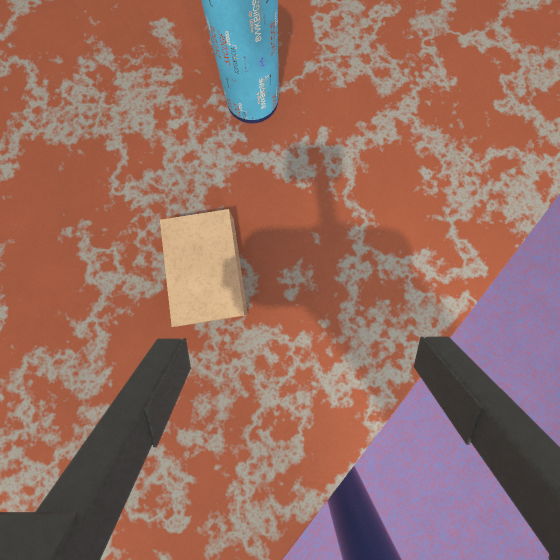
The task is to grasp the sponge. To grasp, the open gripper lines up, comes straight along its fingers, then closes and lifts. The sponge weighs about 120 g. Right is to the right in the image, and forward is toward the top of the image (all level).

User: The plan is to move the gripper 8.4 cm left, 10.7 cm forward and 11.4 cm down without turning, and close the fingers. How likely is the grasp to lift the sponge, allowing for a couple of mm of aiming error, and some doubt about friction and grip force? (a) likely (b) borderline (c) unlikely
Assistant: b

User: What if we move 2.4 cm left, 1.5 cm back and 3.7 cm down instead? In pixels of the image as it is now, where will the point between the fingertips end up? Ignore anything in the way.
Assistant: (252, 370)

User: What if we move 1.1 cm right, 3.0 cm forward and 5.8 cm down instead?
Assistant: (311, 293)

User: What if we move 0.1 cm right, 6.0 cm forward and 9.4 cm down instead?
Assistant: (293, 258)
